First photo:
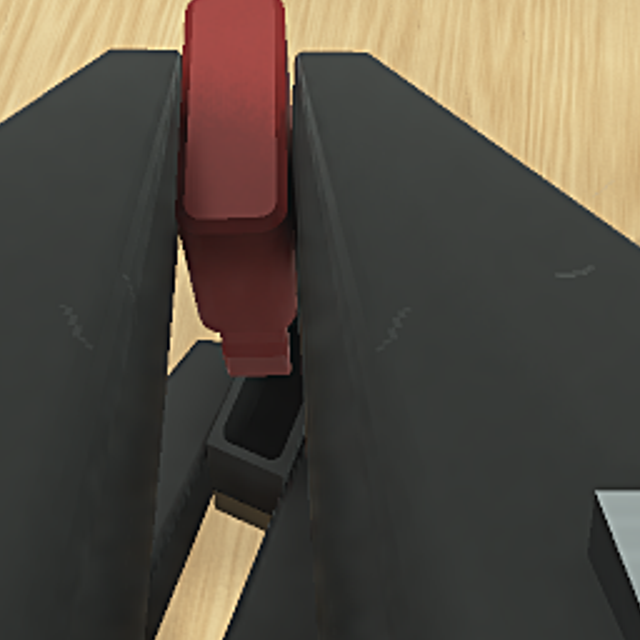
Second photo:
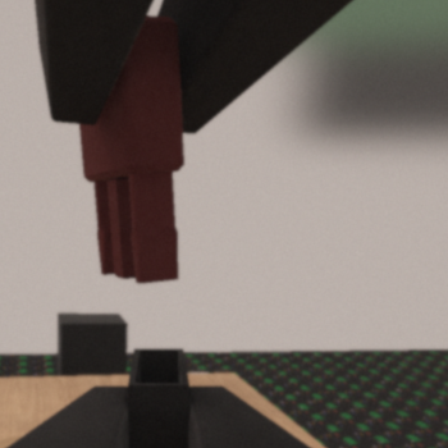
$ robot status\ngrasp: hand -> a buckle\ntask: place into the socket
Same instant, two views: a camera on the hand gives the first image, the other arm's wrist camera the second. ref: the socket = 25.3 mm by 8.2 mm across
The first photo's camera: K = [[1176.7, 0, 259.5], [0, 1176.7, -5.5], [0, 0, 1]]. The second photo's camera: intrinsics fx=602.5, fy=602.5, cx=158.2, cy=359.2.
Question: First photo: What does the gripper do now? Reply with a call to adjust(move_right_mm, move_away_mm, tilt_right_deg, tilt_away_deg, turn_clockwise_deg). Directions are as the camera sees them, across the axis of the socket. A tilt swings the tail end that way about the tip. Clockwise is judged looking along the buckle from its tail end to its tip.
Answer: adjust(3.4, -2.5, 3, -1, 23)
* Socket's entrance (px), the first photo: (286,361)
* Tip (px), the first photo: (259,289)
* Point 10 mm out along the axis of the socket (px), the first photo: (286,331)
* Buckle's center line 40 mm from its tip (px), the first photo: (232,102)
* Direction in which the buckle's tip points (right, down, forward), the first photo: [0.06, 0.64, 0.76]
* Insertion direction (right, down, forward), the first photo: [0.01, 0.63, 0.78]
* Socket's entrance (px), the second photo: (158,365)
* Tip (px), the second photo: (137,276)
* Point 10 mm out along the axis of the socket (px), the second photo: (158,314)
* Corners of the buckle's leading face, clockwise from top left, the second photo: (100,274), (134,270), (179,279), (140,283)
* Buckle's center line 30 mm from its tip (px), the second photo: (125,107)
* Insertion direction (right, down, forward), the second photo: [0.00, 0.97, 0.25]
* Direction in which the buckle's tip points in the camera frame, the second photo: [0.06, 0.97, 0.25]
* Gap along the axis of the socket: 17 mm
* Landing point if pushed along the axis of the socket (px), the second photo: (137,363)
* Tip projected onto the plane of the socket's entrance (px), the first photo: (260,343)
